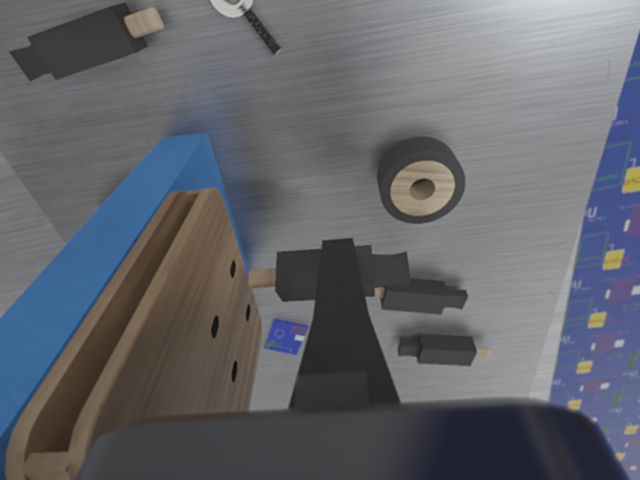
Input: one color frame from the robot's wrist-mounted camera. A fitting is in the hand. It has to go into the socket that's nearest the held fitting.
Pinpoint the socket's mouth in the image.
x=233, y=269

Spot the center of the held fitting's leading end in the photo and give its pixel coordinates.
x=250, y=279

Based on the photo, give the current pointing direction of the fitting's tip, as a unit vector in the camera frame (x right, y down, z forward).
[-0.99, 0.08, 0.11]

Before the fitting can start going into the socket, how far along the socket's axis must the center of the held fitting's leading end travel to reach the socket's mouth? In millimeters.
7 mm

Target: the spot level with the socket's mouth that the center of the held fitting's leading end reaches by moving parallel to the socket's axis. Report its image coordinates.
x=233, y=280

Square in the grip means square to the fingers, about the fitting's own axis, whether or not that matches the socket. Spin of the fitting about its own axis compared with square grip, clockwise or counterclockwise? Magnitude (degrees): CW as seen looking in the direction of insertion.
24 degrees counterclockwise

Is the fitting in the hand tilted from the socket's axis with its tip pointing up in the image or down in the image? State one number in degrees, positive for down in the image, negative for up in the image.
0

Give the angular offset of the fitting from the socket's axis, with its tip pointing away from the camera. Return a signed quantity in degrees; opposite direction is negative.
+2

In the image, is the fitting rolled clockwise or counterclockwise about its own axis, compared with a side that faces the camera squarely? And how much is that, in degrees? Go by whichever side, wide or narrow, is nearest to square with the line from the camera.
23 degrees clockwise

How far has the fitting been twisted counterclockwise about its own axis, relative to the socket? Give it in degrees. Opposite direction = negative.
+24
